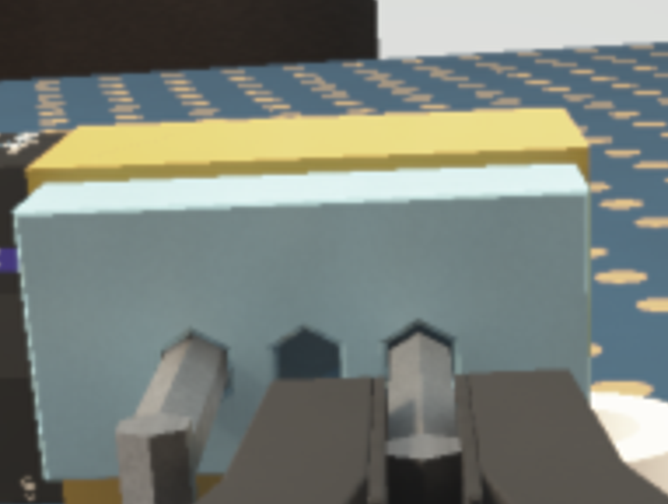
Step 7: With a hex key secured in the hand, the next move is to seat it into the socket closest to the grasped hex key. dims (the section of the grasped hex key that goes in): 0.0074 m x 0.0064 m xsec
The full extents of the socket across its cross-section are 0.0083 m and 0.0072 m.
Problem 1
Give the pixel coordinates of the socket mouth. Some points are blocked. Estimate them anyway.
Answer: (420, 362)
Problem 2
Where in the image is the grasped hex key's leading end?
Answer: (420, 365)
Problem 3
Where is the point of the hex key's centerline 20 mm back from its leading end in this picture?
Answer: (422, 418)
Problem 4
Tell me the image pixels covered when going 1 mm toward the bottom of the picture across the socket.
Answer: 8.9
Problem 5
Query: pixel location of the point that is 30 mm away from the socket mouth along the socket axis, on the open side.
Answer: (423, 445)
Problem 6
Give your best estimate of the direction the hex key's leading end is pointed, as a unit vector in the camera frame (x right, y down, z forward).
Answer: [-0.02, -0.35, 0.94]
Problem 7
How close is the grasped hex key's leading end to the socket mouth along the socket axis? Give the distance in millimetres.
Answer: Hard to tell when looking along the axis: roughly 0 to 11 mm. A look from the side would settle it.
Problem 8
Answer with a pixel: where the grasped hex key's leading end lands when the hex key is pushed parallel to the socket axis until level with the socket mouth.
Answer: (420, 362)
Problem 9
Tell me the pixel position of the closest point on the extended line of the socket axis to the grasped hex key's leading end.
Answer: (420, 365)
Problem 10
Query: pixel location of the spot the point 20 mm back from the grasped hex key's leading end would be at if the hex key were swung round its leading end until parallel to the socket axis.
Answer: (422, 418)
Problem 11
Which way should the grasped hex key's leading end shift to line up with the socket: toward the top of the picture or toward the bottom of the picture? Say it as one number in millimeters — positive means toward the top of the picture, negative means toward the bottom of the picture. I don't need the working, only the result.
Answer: 0
